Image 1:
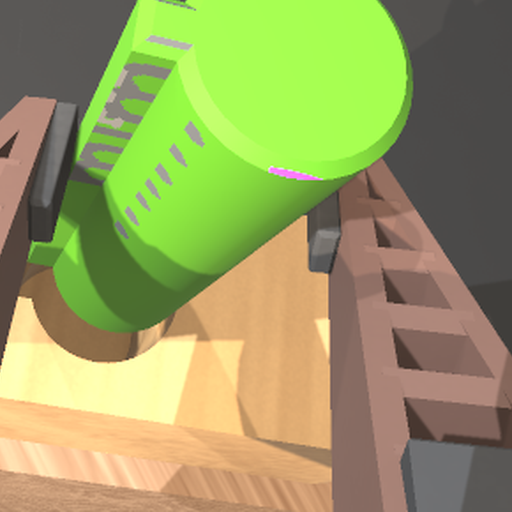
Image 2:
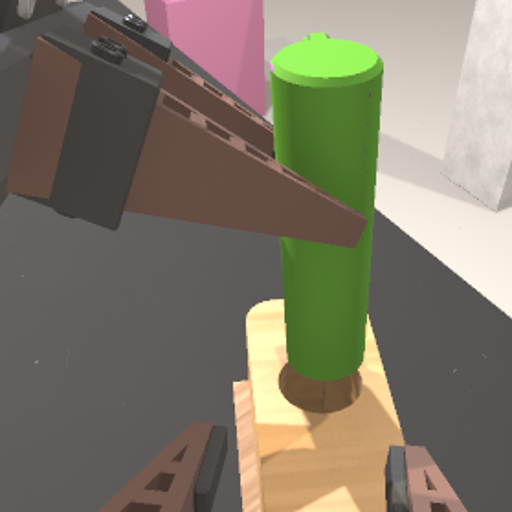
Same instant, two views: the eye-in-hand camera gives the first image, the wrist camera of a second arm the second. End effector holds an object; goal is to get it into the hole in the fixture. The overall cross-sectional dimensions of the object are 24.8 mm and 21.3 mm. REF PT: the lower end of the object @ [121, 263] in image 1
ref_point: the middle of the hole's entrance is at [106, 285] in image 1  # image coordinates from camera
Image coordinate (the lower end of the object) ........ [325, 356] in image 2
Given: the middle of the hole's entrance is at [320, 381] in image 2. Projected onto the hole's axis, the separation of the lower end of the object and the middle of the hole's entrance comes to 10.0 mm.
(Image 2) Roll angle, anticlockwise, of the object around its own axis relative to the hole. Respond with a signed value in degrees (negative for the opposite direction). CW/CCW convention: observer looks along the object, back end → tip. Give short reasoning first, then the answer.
Across its tip, its midline runs from [291, 359] to [359, 352]
Matched to the hole, that would run from [291, 359] to [359, 352]
So it's rolled about 0°
So: 0
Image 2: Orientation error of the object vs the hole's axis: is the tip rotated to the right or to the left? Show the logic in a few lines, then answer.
Tip at [325, 356]
50 mm back along its center line: [326, 187]
If it were straight, that would be at [338, 190]
The difference has a component of 12.5 px to the left
At about 4.63 px/mm, that's 12.5 / 4.63 = 2.7 mm
Its back end leans asin(2.7 / 50) = 3° that way, so its tip points to the right
So: right
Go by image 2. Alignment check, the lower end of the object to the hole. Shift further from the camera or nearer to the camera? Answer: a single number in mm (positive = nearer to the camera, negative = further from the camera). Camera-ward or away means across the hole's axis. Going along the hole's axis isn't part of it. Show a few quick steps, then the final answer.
Image 2: tip at [325, 356], hole at [320, 381]
Image 1: tip at [121, 263], hole at [106, 285]
Let g be the gap along the axis, d the offset away from image 2's camera, and s the offset to the right in image 2
s ≈ 0.9 mm
In image 2 it looks 7.0 mm out along the axis: 0.69 g + 0.73 d = 7.0
In image 1 it looks -0.5 mm across the axis (right is positive): -0.94 d - 0.34 s = -0.5
Solving: g = 9.9 mm, d = 0.2 mm
So: +0.2
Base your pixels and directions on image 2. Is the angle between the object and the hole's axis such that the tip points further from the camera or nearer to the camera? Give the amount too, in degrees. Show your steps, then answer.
Tip at [325, 356]
50 mm back along its center line: [326, 187]
If it were straight, that would be at [338, 190]
The difference has a component of 2.0 px further from the camera
At about 2.46 px/mm, that's 2.0 / 2.46 = 0.8 mm
Its back end leans asin(0.8 / 50) = 1° that way, so its tip points nearer to the camera
So: nearer, 1°
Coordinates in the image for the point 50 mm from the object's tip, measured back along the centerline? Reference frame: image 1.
[214, 155]
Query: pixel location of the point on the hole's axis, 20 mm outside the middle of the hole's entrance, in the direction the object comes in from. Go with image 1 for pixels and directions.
[137, 250]
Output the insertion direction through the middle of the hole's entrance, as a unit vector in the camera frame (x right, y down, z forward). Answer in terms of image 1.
[-0.31, 0.43, 0.85]
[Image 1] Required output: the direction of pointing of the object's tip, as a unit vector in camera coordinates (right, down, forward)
[-0.28, 0.39, 0.88]
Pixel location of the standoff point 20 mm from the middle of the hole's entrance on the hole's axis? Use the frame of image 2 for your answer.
[324, 329]
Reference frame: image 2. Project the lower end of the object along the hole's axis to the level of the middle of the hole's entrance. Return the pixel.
[323, 381]
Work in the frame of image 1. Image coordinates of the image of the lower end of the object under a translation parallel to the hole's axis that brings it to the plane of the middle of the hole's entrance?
[107, 280]
